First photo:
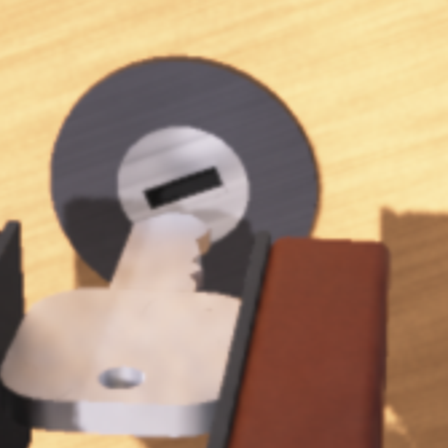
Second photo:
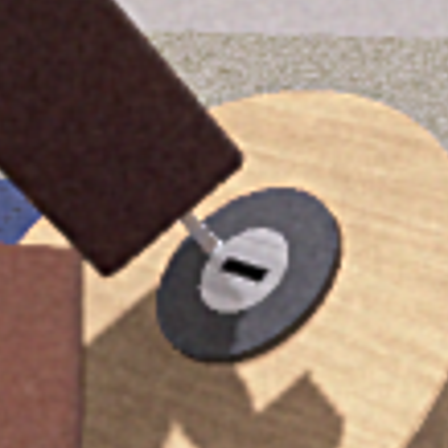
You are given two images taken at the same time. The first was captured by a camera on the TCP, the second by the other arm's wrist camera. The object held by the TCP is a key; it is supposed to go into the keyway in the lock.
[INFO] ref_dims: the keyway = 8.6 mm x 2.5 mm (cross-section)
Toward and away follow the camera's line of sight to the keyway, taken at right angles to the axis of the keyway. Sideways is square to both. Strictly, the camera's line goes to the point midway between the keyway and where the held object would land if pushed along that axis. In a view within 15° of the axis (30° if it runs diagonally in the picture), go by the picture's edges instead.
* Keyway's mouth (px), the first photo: (183, 187)
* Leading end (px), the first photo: (178, 222)
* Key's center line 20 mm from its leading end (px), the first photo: (149, 309)
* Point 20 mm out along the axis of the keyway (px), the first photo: (155, 266)
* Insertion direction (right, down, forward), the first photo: [-0.02, -0.40, 0.92]
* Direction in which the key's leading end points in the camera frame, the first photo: [-0.02, -0.40, 0.91]
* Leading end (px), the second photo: (214, 247)
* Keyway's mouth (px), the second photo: (244, 270)
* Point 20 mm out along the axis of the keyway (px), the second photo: (169, 186)
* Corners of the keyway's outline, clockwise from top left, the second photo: (228, 256), (270, 269), (260, 283), (218, 270)
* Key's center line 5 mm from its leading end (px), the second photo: (195, 226)
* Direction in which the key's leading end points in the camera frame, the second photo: [0.54, 0.58, 0.61]
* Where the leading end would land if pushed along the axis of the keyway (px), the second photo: (239, 276)
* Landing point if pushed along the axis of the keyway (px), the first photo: (187, 196)

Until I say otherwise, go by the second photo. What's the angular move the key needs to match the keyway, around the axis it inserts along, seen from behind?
23 degrees counterclockwise

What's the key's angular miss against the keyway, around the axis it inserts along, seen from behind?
23 degrees clockwise

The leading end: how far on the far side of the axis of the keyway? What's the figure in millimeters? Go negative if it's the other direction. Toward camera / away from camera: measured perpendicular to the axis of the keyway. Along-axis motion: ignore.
-0.4

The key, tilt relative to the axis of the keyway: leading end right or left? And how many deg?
0°

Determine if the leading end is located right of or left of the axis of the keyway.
Left

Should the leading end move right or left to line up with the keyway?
Right

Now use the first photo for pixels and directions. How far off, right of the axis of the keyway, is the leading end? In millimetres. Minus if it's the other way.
0.7

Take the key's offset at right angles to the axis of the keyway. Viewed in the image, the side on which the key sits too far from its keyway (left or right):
Right

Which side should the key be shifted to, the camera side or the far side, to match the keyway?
The camera side, 0.8 mm.
